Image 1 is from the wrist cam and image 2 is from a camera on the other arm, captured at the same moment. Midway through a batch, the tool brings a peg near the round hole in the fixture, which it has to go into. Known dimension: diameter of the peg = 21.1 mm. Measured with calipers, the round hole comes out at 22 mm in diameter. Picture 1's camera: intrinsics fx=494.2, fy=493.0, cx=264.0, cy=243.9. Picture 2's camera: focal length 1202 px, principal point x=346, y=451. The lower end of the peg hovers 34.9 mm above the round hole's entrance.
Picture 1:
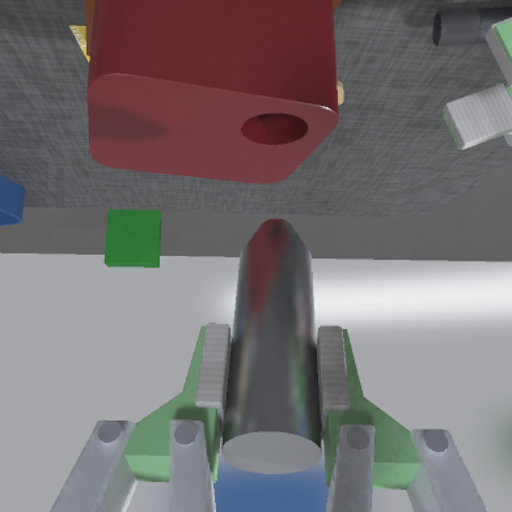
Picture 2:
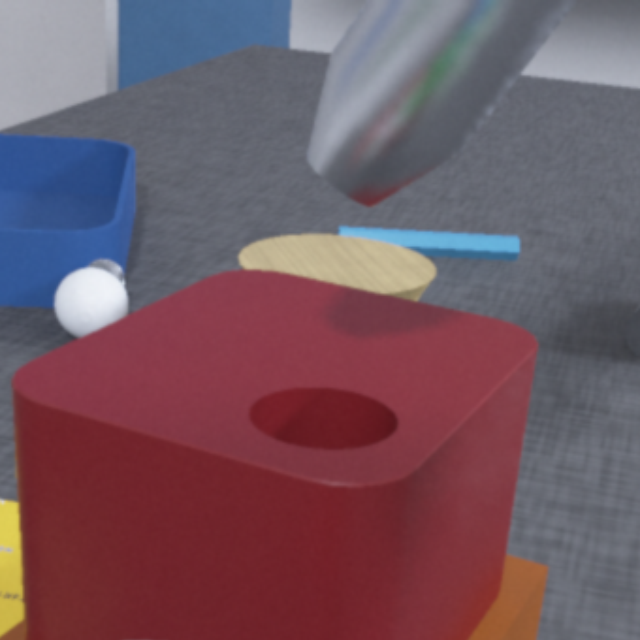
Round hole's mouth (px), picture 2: x=323, y=416
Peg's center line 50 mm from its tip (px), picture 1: x=273, y=373
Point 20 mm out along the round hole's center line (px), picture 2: x=332, y=286
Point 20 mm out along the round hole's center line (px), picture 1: x=275, y=187

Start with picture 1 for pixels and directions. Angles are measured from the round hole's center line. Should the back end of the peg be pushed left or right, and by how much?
Right, 1.6°

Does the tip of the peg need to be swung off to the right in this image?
No.

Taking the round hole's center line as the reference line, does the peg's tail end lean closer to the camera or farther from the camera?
Closer

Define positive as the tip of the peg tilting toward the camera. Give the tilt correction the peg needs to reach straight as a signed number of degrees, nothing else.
31.6
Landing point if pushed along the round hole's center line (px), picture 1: x=274, y=129
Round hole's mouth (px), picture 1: x=274, y=129
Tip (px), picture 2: x=340, y=180
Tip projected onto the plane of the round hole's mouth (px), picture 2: x=323, y=416
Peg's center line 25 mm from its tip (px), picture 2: x=455, y=21
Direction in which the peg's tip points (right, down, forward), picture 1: [0.03, -0.69, 0.72]
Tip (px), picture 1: x=276, y=232
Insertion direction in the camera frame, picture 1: [-0.01, -0.97, 0.25]
